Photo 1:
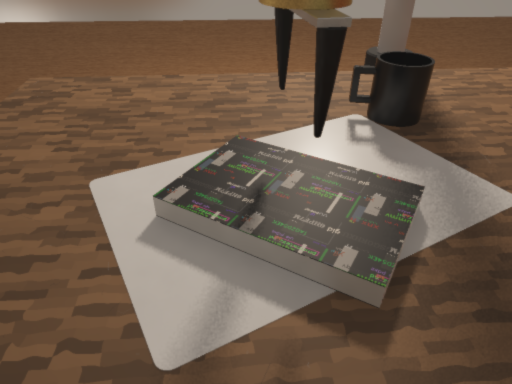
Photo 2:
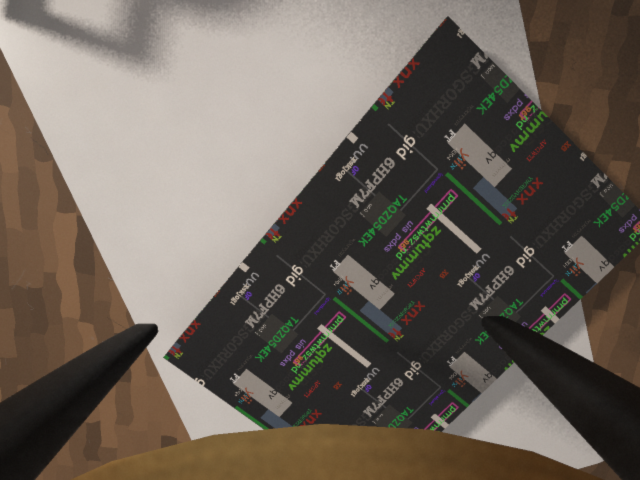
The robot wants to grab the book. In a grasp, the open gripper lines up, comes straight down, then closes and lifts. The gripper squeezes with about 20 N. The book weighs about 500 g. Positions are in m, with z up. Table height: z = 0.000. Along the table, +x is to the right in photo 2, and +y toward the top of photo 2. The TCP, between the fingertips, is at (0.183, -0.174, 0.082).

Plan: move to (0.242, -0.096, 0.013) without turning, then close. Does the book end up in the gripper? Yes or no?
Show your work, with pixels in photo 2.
Open fingertips: (336, 105) and (557, 101)
Their height above the table: 0.013 m
Way in: clear.
The fingers overlap it by 0.010 m from their tips.
They meet a corner or a slope.
That's too steep for friction to hold.
Answer: No

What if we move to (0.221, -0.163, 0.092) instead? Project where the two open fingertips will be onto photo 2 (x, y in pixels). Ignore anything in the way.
(273, 309) and (631, 301)
